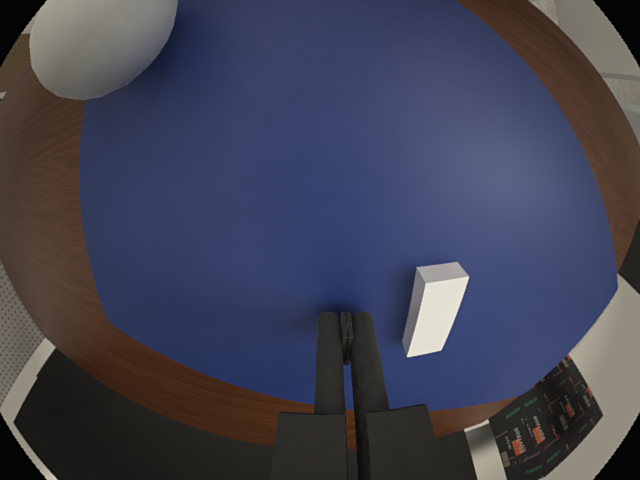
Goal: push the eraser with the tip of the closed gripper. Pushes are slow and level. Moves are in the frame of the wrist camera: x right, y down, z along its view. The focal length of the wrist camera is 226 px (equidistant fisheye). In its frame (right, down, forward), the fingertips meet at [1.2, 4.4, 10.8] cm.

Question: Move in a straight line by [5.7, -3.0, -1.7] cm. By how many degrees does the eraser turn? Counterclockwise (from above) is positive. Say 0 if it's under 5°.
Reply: -49
